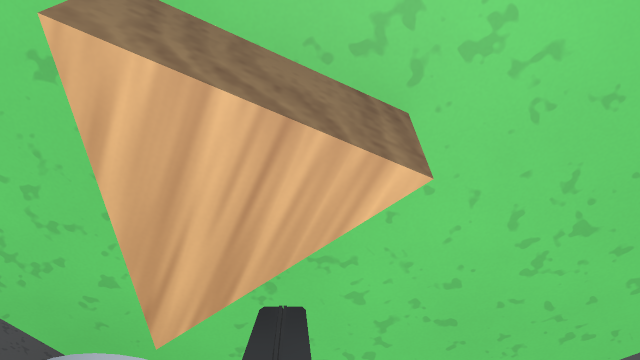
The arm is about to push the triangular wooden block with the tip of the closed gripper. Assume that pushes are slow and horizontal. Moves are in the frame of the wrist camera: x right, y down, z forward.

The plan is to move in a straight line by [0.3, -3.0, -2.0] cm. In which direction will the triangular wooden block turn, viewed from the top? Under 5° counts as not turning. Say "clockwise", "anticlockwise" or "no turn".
anticlockwise
